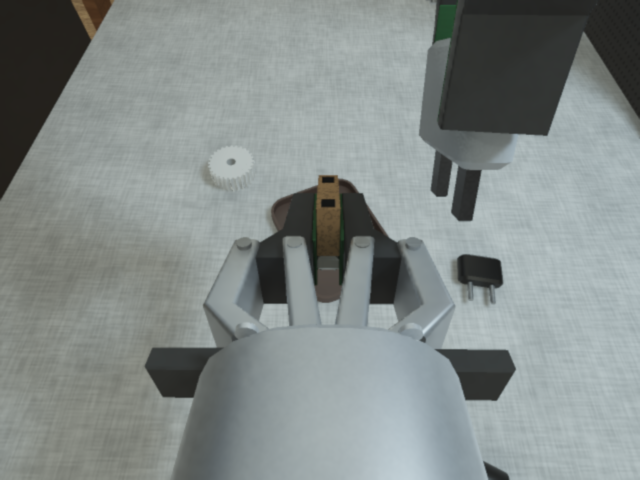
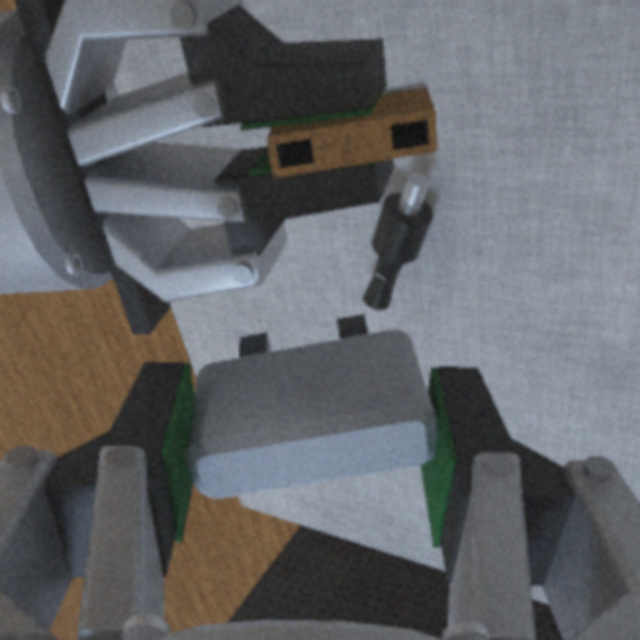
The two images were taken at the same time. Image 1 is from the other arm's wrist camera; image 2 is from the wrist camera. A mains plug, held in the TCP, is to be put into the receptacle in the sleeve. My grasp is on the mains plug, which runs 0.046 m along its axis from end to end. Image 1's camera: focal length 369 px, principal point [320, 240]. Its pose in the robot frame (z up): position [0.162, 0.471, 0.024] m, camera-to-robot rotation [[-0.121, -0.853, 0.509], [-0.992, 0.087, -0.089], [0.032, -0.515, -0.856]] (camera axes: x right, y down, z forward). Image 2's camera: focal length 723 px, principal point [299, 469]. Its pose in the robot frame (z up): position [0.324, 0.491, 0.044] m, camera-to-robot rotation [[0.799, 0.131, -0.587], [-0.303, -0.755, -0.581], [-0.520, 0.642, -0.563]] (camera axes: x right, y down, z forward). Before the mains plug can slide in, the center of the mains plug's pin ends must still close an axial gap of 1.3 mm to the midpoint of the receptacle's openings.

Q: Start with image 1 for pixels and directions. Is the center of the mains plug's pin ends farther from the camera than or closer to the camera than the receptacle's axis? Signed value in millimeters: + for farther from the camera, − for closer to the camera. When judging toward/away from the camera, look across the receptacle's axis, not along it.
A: -9.4
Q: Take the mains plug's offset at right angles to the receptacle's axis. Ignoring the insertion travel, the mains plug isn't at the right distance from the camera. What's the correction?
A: Move it farther from the camera.
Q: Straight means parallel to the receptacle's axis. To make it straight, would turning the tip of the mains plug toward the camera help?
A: No
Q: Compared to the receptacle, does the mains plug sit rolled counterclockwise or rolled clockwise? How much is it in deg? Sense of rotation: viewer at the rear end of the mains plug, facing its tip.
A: 1 deg counterclockwise
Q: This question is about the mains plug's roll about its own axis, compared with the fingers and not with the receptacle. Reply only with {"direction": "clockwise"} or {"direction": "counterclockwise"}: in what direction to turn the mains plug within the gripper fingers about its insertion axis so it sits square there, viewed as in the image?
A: {"direction": "clockwise"}
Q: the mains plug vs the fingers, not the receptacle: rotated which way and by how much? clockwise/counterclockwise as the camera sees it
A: counterclockwise, 11°
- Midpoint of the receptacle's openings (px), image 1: [328, 190]
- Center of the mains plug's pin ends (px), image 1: [448, 205]
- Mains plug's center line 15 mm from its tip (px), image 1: [456, 157]
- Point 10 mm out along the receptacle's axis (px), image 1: [328, 162]
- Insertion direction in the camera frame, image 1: [0.01, 0.87, 0.49]
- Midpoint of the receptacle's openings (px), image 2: [351, 144]
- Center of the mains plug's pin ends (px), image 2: [303, 332]
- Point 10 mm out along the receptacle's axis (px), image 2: [352, 160]
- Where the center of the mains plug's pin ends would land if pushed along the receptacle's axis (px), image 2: [303, 329]
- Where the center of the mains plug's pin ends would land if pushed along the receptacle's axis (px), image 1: [448, 209]
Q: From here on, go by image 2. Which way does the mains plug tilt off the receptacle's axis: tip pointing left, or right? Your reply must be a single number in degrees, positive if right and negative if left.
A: -5
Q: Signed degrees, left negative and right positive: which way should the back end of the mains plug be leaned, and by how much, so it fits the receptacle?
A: -5°
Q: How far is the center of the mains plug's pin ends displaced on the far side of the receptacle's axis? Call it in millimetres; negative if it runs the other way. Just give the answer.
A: 40.0
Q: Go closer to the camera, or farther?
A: Closer.
